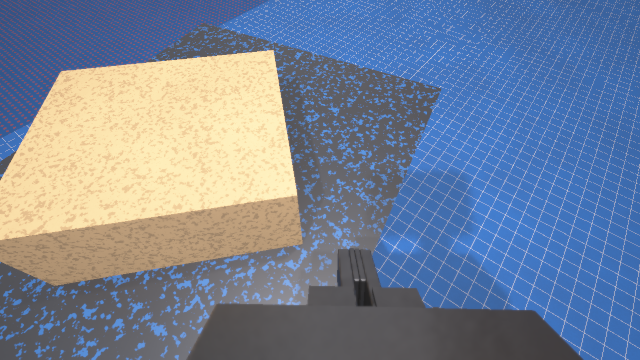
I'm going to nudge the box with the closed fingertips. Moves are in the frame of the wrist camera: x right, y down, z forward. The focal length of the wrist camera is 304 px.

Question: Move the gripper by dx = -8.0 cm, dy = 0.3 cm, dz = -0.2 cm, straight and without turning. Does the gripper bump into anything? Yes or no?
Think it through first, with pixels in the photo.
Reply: Path of the gripper's tip: (353, 263) to (171, 271)
Height above the table: 4.3 cm to 4.3 cm
Nothing is in the way.
Answer: No

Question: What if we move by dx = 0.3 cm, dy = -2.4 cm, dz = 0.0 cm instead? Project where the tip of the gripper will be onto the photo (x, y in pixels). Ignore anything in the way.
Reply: (359, 209)

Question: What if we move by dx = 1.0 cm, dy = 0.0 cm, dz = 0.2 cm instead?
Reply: (374, 262)

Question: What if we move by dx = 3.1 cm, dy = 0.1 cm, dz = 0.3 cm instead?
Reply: (421, 264)

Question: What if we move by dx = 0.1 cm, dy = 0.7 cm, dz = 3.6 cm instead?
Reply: (348, 258)

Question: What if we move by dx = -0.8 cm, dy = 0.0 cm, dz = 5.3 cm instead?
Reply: (330, 240)

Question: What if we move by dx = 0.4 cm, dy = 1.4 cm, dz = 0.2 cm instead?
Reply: (360, 292)
